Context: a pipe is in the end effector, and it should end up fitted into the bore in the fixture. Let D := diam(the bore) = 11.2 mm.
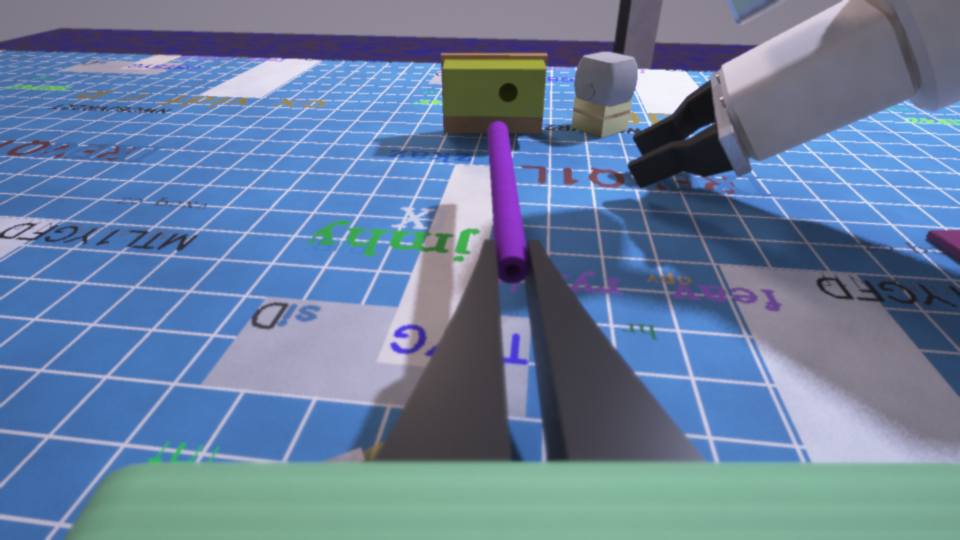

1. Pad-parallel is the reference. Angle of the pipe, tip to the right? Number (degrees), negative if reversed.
0.0
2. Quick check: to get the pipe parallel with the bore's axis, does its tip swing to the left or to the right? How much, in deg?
right, 0.7°
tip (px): (497,131)
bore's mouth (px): (508,92)
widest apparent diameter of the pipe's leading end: 21 px
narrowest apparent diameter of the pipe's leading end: 20 px
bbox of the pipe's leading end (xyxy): [487, 121, 507, 141]
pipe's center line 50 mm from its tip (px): (502,174)
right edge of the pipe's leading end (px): (507,130)
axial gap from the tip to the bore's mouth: 65.2 mm
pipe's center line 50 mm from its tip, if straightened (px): (500,173)
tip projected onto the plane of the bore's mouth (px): (495,93)
